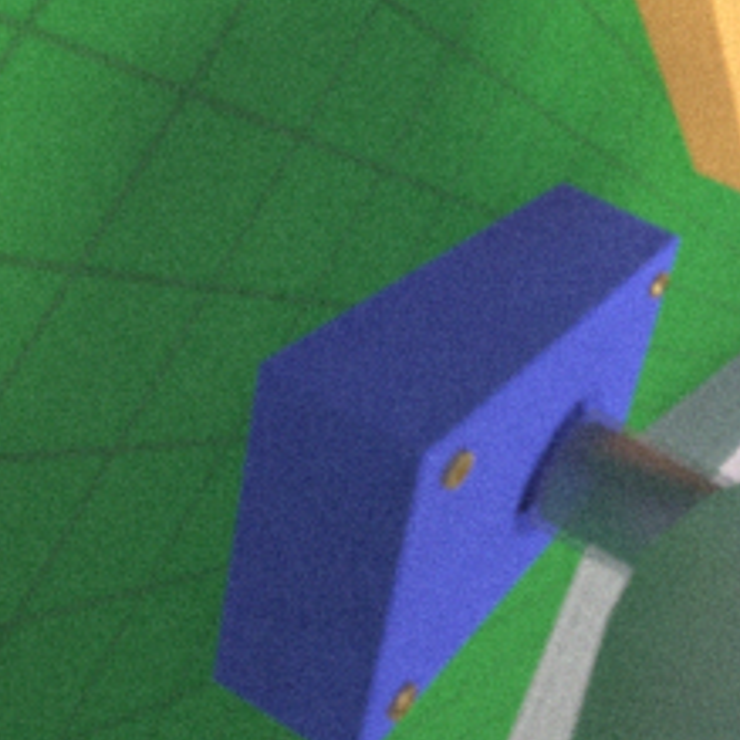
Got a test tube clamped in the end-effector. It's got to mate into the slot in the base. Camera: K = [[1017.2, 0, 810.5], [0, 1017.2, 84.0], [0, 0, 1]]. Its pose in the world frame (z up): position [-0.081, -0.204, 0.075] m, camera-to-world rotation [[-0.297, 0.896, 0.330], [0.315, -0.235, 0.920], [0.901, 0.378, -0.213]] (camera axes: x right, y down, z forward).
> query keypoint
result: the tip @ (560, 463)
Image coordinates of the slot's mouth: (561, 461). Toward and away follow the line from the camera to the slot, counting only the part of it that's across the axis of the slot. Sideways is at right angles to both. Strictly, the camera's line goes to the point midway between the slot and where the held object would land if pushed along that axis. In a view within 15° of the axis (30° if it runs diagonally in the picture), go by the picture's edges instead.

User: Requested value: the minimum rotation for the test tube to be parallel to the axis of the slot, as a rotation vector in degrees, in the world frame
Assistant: [0, 0, 0]

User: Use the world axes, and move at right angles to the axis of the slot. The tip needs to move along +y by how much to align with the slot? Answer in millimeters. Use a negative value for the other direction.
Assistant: +0.3

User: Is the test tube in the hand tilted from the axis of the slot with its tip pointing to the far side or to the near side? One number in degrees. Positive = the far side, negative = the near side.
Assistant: 0

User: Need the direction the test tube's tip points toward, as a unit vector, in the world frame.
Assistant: [0.00, 0.00, -1.00]

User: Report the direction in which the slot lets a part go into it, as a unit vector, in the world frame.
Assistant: [0.00, 0.00, -1.00]
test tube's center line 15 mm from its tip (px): (656, 514)
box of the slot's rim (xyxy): [522, 402, 596, 523]
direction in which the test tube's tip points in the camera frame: [-0.90, -0.38, 0.21]
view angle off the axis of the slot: 74°

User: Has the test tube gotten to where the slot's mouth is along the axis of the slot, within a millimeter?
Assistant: yes
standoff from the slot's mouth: 0.2 mm
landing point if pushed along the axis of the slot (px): (560, 463)
